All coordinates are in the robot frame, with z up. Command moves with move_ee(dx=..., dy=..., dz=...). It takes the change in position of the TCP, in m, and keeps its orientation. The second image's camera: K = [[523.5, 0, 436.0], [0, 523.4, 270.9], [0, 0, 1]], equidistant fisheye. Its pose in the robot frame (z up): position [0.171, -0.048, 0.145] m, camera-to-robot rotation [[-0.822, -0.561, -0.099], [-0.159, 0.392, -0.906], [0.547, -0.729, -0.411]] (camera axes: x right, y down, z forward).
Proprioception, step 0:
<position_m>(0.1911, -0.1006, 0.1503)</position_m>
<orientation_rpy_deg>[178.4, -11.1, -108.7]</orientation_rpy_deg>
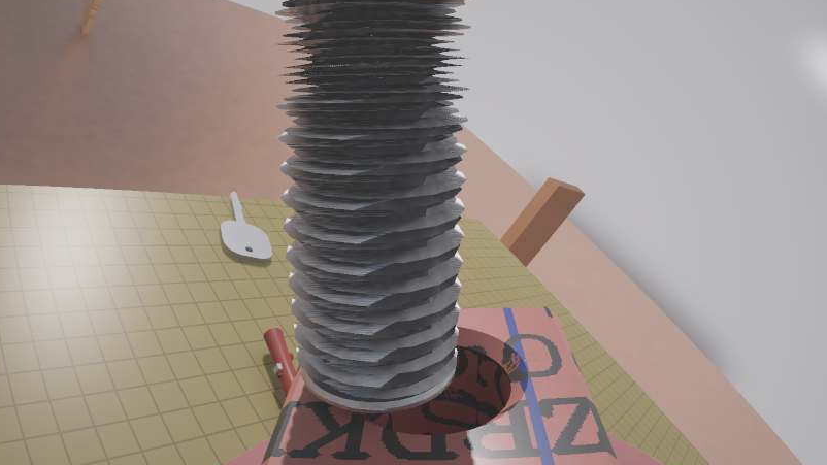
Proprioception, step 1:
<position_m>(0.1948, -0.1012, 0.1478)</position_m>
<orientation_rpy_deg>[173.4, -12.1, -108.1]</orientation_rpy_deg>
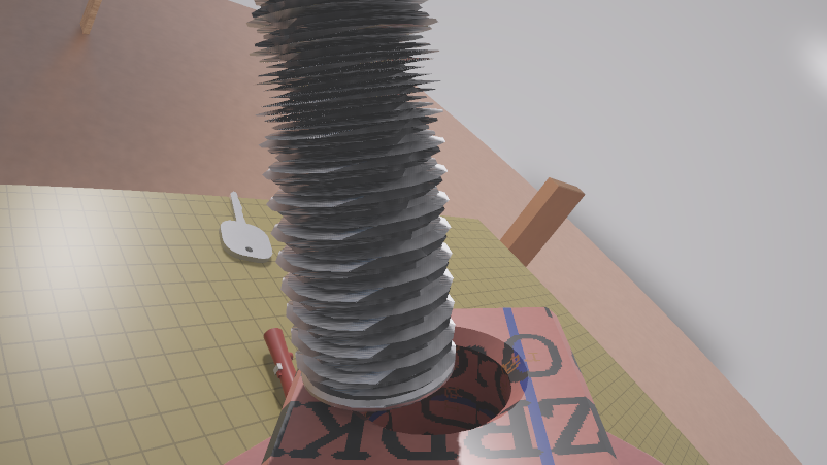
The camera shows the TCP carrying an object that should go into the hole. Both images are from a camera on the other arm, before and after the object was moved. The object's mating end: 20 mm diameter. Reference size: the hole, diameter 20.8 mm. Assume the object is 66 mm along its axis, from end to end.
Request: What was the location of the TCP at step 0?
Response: (0.1911, -0.1006, 0.1503)

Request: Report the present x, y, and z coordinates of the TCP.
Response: (0.1948, -0.1012, 0.1478)

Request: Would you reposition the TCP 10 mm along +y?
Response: move_ee(dx=0.0000, dy=0.0100, dz=0.0000)
